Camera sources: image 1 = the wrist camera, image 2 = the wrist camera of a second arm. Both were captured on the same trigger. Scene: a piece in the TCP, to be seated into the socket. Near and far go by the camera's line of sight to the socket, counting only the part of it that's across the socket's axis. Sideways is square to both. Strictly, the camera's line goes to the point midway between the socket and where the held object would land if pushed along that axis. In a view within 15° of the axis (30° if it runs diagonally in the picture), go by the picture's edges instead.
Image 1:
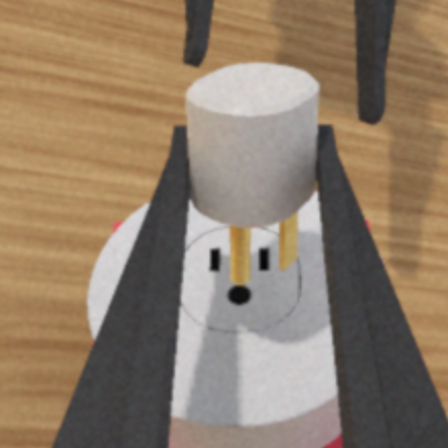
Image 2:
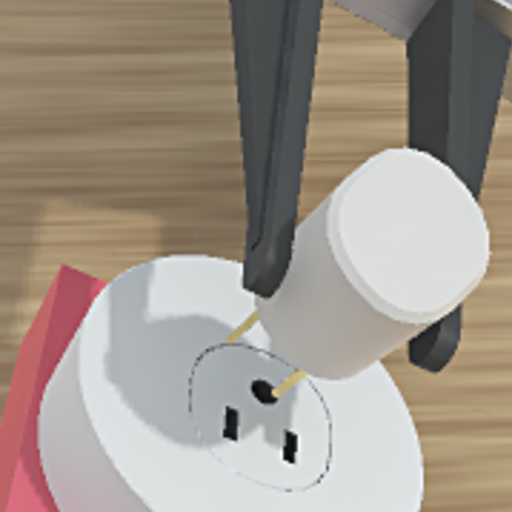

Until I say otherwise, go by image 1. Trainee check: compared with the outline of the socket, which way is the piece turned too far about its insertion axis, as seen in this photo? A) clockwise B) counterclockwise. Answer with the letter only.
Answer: A
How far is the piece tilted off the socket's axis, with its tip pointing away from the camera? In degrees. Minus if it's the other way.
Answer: -18
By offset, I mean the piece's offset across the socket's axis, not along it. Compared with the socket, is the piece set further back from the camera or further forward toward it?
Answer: Further forward
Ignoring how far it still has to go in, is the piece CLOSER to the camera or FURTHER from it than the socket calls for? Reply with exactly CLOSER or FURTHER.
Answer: CLOSER
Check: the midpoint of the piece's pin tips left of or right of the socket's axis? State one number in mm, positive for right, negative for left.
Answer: +3.5
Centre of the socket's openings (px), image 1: [239, 275]
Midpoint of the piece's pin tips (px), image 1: [253, 267]
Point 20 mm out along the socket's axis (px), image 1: [238, 222]
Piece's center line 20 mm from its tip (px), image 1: [253, 192]
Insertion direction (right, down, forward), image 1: [-0.01, 0.75, 0.66]
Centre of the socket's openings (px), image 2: [262, 415]
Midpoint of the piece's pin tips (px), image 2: [278, 344]
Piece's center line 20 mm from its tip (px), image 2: [331, 300]
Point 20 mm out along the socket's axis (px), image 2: [316, 351]
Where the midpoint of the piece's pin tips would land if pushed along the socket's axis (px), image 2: [248, 382]
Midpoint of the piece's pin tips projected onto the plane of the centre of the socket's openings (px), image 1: [254, 297]
